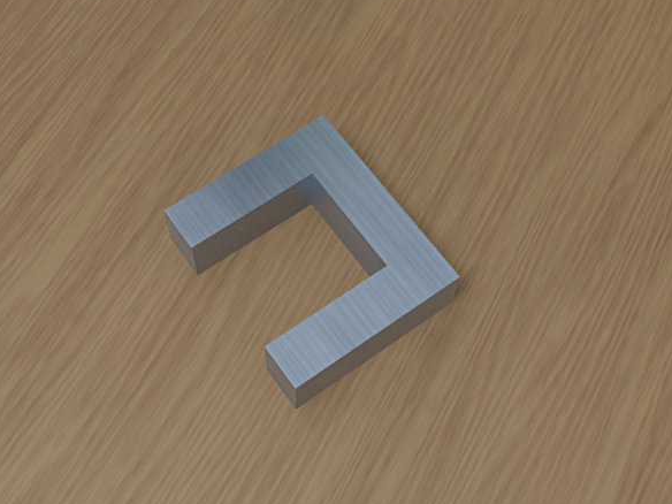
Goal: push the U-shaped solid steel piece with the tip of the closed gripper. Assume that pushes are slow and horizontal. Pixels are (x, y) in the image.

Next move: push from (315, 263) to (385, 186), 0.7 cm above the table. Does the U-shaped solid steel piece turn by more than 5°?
No.
